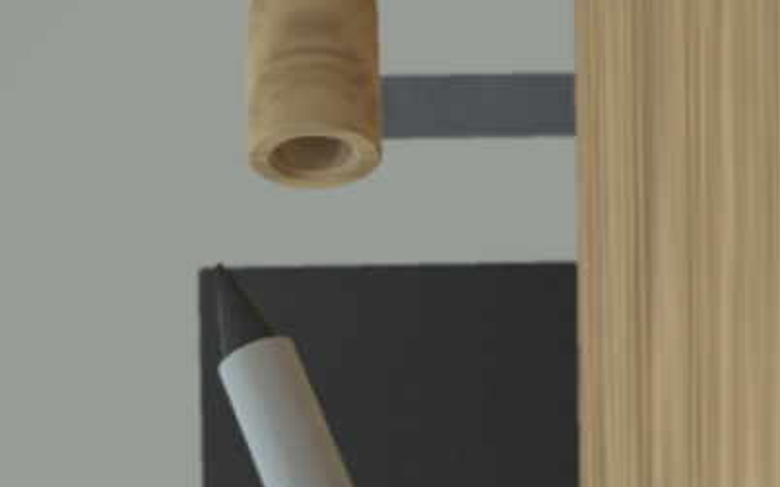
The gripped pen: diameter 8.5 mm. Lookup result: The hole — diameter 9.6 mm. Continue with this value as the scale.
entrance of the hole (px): [314, 158]
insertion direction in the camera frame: [-0.02, -0.91, 0.40]
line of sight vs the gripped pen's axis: 65°
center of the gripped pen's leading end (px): [218, 264]
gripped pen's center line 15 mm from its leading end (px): [266, 382]
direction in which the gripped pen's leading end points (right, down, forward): [-0.37, -0.85, 0.36]

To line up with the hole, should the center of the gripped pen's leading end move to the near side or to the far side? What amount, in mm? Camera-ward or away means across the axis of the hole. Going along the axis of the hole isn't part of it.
12 mm to the far side

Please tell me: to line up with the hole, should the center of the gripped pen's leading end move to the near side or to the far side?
far side
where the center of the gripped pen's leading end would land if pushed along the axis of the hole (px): [221, 109]
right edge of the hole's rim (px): [353, 159]
